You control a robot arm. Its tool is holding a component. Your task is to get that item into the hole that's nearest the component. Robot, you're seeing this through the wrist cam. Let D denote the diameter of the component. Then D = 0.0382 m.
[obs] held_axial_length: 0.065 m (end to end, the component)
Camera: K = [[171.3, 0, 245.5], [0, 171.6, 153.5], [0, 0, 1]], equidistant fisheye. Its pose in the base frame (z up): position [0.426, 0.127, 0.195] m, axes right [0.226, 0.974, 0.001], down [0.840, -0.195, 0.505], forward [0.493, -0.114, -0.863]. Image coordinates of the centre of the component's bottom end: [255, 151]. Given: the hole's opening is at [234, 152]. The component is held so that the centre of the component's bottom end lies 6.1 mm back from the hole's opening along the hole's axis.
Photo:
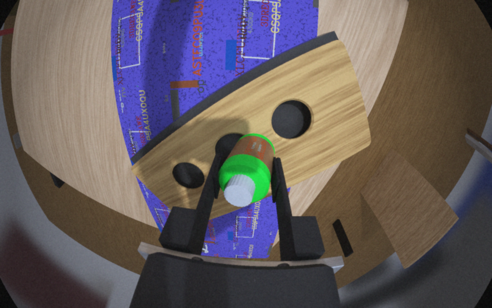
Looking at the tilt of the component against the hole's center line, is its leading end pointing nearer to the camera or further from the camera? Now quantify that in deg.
Further, 1.5 deg
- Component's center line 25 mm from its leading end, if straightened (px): [256, 165]
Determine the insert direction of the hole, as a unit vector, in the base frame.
[0.00, 0.00, -1.00]
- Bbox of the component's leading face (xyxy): [238, 134, 272, 166]
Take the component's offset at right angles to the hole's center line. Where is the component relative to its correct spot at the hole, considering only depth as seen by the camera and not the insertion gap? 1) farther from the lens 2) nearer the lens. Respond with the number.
2
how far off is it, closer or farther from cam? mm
closer, 5.2 mm
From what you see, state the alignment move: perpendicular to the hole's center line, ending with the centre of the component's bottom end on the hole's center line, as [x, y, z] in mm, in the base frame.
[0.1, -21.3, 0.0]
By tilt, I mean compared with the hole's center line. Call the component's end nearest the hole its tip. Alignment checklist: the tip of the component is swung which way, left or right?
right
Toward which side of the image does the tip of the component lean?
Right
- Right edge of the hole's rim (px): [254, 152]
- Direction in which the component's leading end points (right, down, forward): [0.22, -0.47, 0.86]
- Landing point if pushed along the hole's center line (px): [254, 148]
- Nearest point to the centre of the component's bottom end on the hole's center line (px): [233, 155]
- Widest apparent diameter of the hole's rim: 40 px
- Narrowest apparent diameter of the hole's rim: 34 px
